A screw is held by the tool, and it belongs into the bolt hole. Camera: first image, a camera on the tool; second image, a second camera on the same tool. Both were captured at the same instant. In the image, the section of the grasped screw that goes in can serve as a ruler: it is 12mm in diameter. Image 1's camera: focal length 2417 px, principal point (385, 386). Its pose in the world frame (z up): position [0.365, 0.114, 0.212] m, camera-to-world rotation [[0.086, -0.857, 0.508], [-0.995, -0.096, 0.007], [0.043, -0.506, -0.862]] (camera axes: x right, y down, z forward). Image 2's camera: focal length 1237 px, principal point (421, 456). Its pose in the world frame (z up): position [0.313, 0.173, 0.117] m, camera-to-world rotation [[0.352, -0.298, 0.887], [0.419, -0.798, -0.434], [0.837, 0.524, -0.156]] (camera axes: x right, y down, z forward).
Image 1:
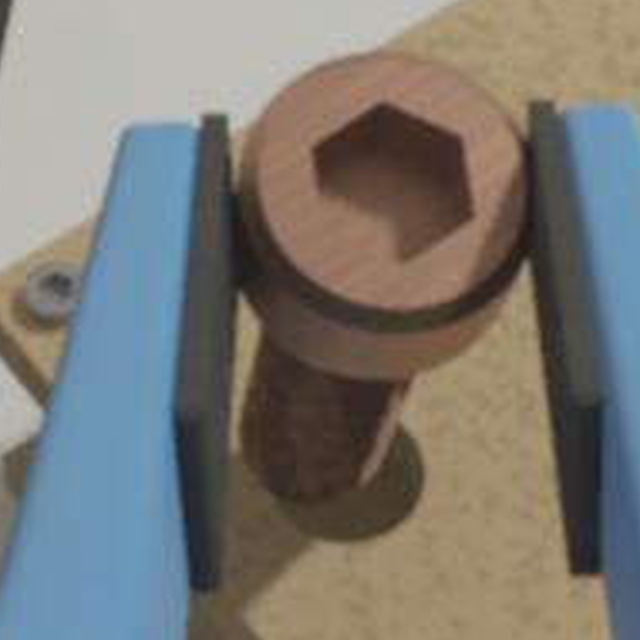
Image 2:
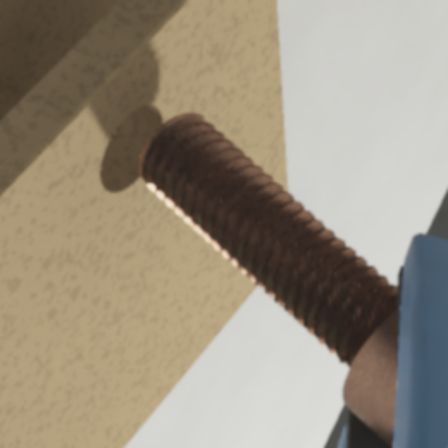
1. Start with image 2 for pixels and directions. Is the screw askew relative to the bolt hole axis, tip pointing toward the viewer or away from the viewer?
away

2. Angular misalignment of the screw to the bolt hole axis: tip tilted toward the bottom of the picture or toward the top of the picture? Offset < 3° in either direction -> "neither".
up

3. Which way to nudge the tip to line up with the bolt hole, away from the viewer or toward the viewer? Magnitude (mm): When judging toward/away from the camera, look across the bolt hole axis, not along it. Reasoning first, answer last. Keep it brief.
Image 2: tip at (172, 148), bolt hole at (132, 149)
Image 1: tip at (309, 438), bolt hole at (346, 472)
Let g be the gap along the axis, d the offset away from image 2's camera, and s the offset downward in image 2
s ≈ -2.8 mm
In image 2 it looks 4.4 mm out along the axis: 0.89 g + 0.46 d = 4.4
In image 1 it looks 2.6 mm out along the axis: 0.48 g + 0.81 d - 0.34 s = 2.6
Solving: g = 5.6 mm, d = -1.3 mm
Final answer: 1.3 mm away
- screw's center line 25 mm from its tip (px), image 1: (343, 334)
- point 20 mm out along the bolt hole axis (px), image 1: (354, 346)
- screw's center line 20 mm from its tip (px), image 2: (273, 239)
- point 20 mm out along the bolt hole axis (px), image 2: (253, 222)
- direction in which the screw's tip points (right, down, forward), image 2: [-0.70, -0.65, 0.28]
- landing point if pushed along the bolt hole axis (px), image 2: (138, 128)
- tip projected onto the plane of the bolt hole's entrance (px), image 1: (308, 470)
